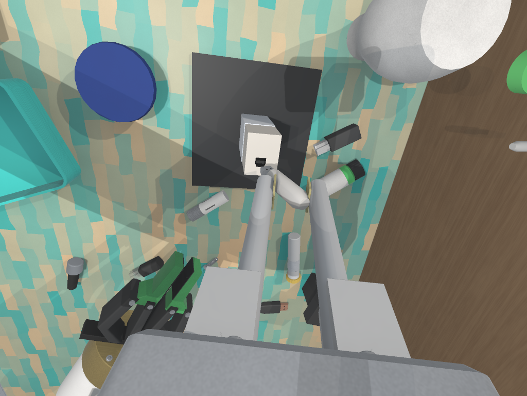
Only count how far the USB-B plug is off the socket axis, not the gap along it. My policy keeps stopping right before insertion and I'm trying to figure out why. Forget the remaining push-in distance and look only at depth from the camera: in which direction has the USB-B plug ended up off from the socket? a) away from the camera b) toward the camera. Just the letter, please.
a
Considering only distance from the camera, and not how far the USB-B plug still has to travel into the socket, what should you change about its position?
Move it closer to the camera
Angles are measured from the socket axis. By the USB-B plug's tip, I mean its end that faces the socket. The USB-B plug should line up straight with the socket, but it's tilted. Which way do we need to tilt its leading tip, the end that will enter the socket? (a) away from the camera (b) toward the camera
a
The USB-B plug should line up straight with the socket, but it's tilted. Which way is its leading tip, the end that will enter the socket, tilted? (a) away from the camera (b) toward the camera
b
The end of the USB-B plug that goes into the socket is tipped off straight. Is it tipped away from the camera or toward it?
toward
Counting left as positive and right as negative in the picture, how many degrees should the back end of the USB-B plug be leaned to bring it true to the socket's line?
18°
